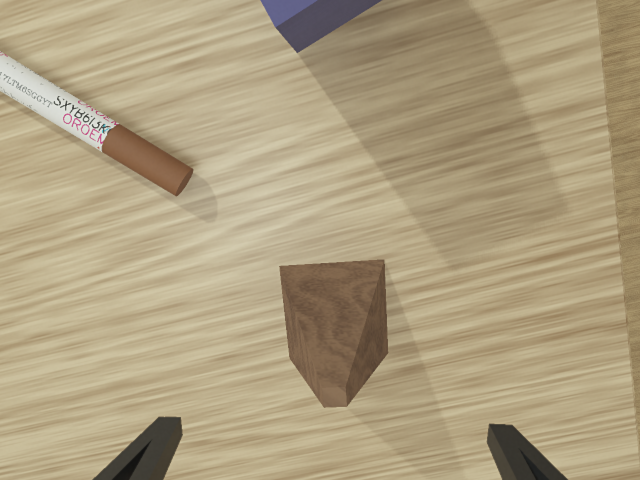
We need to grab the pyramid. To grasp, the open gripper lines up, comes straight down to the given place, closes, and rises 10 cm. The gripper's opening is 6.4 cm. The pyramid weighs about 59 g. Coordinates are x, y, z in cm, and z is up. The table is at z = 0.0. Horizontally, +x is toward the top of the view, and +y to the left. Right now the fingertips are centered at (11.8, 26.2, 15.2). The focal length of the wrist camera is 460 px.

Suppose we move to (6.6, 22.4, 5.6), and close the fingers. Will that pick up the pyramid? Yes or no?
No

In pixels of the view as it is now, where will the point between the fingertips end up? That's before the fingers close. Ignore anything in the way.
(420, 380)

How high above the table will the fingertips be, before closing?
5.6 cm
